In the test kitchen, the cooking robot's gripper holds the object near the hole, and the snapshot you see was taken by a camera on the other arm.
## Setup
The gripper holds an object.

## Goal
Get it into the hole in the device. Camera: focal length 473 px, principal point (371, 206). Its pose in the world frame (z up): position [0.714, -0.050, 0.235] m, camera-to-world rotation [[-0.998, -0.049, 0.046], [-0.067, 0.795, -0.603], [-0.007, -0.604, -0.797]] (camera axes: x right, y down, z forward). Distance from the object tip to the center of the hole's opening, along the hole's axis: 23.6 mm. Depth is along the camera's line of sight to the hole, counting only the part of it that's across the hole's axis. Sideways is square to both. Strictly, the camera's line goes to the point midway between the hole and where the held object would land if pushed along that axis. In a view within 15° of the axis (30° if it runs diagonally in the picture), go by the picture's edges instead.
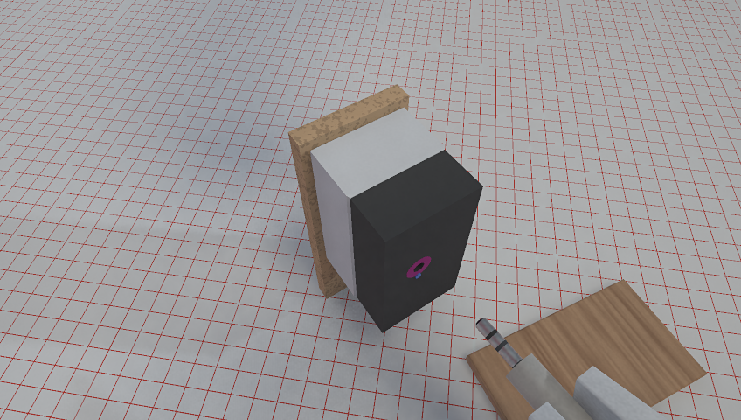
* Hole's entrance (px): (418, 267)
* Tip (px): (479, 321)
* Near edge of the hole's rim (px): (417, 265)
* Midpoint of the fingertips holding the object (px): (558, 412)
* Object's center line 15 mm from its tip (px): (521, 368)
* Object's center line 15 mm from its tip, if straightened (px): (520, 369)
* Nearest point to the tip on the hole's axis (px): (472, 331)
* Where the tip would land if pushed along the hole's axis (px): (423, 255)
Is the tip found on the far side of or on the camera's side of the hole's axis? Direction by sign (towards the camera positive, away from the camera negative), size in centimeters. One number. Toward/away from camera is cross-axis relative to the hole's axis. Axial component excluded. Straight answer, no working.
0.43
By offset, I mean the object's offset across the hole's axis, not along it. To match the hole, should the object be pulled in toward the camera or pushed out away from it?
Pushed out
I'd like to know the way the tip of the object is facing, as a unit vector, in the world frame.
[0.63, -0.78, 0.00]
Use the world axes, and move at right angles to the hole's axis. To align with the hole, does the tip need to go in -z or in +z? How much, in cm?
0.52 cm -z
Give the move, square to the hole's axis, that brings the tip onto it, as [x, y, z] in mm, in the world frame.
[1.0, 0.8, -5.2]
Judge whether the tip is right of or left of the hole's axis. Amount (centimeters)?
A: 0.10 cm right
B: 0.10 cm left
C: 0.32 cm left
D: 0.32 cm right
D
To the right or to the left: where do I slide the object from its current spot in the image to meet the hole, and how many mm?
To the left, 3.2 mm
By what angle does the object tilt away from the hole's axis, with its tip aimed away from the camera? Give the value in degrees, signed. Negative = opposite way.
-1
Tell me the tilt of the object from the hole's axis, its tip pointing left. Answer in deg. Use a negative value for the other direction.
2
